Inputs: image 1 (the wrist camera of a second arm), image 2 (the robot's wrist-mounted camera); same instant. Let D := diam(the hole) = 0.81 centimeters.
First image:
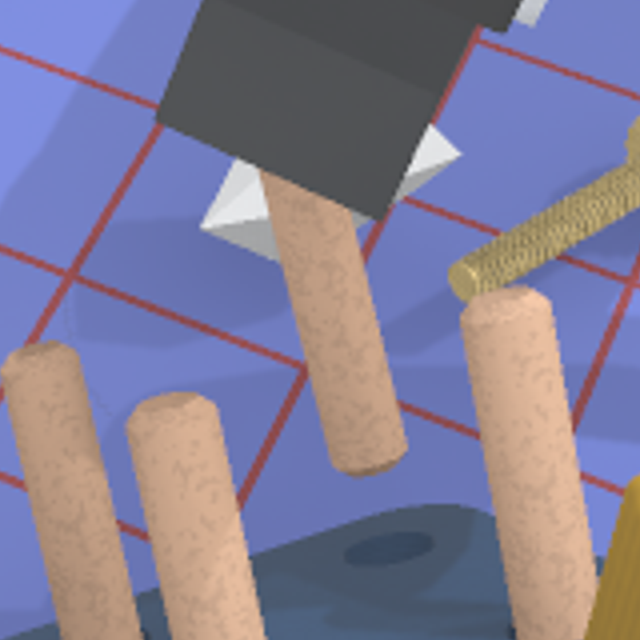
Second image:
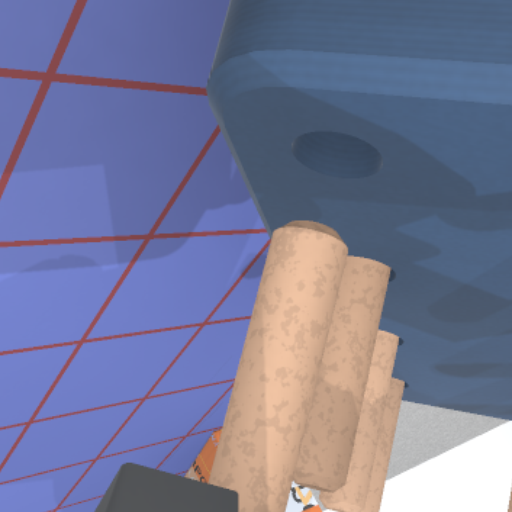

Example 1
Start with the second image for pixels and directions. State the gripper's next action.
Tilt the held rod's tail end 3° closer to the camera, pivoting on its tip. Then slide it straight in.
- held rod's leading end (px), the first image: (372, 468)
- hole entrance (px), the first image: (388, 549)
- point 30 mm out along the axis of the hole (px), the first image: (323, 211)
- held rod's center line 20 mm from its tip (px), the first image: (317, 244)
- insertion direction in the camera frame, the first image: [0.23, 0.94, 0.26]
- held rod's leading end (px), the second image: (313, 230)
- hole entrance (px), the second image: (336, 156)
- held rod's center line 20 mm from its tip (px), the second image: (255, 459)
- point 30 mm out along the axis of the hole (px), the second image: (257, 495)
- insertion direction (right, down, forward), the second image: [0.24, -0.95, 0.22]
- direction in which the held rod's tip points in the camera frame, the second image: [0.25, -0.95, 0.17]
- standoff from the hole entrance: 7.3 mm
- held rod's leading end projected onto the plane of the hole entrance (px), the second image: (331, 154)
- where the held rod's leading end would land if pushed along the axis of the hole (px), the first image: (388, 547)
